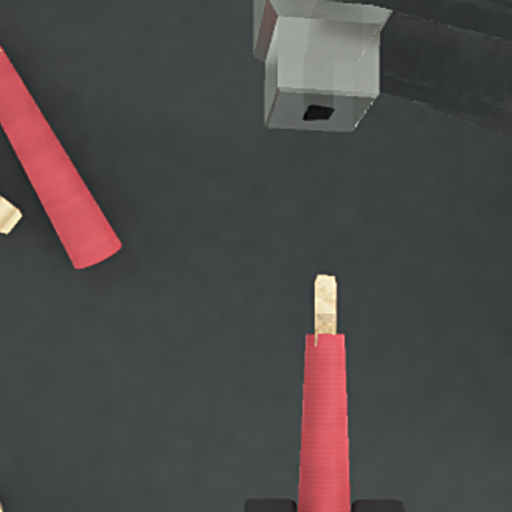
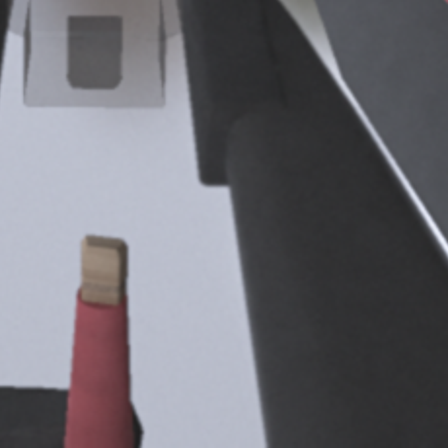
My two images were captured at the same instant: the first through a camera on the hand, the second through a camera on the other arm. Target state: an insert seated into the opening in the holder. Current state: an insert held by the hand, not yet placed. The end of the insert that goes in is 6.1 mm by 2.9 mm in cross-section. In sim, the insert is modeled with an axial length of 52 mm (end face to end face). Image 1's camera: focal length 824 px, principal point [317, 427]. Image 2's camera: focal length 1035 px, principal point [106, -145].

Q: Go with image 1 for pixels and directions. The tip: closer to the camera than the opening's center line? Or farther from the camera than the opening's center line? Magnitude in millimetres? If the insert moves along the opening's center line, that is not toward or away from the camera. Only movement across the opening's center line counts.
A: farther, 1.6 mm
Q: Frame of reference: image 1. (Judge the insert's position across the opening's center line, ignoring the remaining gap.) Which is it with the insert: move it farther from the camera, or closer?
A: Move it closer to the camera, 1.6 mm.
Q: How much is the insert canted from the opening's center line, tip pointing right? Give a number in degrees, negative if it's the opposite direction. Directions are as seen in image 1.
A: -0.1
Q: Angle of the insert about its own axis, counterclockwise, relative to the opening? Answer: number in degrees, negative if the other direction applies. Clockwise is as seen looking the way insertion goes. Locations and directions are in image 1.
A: 9.9
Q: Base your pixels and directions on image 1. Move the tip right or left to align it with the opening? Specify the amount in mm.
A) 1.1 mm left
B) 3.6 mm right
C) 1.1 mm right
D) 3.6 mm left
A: A
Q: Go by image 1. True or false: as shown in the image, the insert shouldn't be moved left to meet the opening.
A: False
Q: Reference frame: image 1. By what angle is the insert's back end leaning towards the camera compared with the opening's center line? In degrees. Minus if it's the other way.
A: 0.2
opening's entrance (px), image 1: [318, 113]
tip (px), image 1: [325, 277]
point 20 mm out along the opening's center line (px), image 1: [317, 263]
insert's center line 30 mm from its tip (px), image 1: [324, 492]
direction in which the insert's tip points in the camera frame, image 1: [0.01, -1.00, -0.06]
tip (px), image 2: [103, 242]
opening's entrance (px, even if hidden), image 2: [94, 81]
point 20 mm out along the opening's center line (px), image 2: [92, 223]
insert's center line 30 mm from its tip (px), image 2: [99, 433]
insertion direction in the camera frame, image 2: [0.01, -0.96, -0.28]
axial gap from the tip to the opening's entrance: 21.7 mm
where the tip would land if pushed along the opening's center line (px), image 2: [106, 87]
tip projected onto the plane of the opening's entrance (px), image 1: [326, 117]
